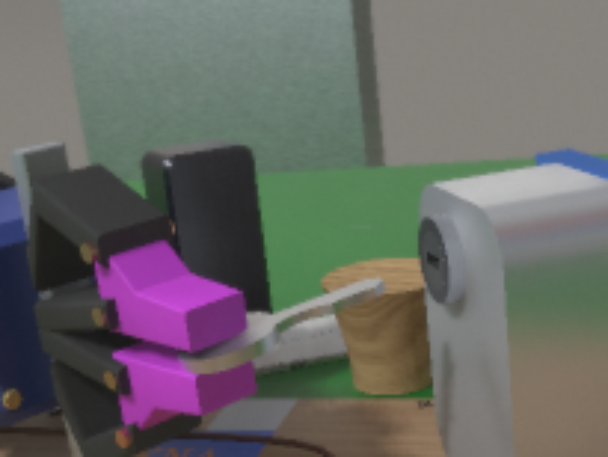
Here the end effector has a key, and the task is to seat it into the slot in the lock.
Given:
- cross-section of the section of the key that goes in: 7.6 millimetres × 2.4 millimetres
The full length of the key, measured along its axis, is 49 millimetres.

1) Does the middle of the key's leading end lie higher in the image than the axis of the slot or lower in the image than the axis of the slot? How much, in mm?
3.1 mm lower
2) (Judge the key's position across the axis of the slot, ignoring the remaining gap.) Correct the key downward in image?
No
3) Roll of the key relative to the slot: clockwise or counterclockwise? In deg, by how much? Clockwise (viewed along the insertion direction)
Unclear from this view: somewhere between 8° clockwise and 33° counterclockwise. I'd look again from closer, or from another side.
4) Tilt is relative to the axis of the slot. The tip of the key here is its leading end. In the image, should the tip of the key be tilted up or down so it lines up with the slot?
down
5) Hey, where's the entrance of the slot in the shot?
(433, 260)
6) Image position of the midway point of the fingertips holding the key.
(222, 353)
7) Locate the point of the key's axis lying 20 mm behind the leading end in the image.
(301, 314)
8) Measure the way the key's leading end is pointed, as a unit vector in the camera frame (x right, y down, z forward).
[0.92, -0.36, 0.14]
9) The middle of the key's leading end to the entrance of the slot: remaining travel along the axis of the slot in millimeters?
12.8 mm
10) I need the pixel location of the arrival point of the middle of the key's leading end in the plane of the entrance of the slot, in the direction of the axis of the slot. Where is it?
(435, 274)
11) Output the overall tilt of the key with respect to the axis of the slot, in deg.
11
